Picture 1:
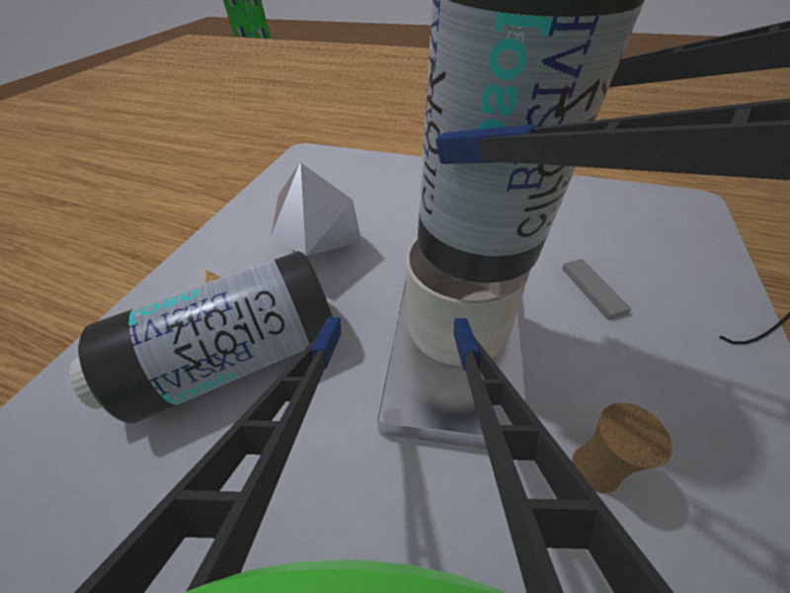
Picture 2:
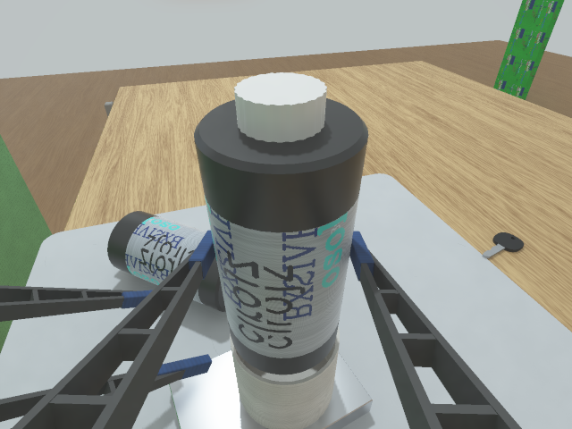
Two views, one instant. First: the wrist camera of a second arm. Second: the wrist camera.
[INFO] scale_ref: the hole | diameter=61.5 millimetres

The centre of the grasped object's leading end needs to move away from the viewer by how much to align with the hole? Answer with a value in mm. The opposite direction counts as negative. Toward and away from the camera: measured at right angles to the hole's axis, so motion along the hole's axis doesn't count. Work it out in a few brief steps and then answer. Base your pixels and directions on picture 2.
Picture 2: bottom at [283, 323], hole at [284, 331]
Picture 1: bottom at [477, 241], hole at [467, 257]
Let g be the gap along the axis, d the offset away from picture 2's camera, and s the offset to the right in picture 2
s ≈ -0.6 mm
In picture 2 it looks 3.9 mm out along the axis: 0.58 g + 0.82 d = 3.9
In picture 1 it looks 3.9 mm across the axis (right is positive): -0.92 d + 0.39 s = 3.9
Solving: g = 13.1 mm, d = -4.5 mm
=> 4.5
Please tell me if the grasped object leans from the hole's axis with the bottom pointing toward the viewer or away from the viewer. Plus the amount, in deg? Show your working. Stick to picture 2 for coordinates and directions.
If it were straight, the grasped object would be seen about 36° from end-on
It's seen about 33° from end-on
Its tail end leans 36 - 33 = 3° toward the viewer, so its bottom points away from the viewer
=> 3° away
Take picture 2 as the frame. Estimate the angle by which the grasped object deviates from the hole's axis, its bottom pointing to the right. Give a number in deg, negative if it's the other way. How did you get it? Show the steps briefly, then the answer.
Bottom at [283, 323]
50 mm back along its center line: [282, 263]
If it were straight, that would be at [282, 259]
The difference has a component of 0.4 px to the right
At about 2.1 px/mm, that's 0.4 / 2.1 = 0.2 mm
Its tail end leans asin(0.2 / 50) = 0° that way
=> 0
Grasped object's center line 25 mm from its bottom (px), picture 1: [486, 198]
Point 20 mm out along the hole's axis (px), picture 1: [471, 226]
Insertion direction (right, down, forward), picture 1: [0.04, 0.67, 0.74]
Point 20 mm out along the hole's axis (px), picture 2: [284, 309]
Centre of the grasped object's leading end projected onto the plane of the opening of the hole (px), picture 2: [283, 337]
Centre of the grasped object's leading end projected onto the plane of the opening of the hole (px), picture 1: [474, 261]
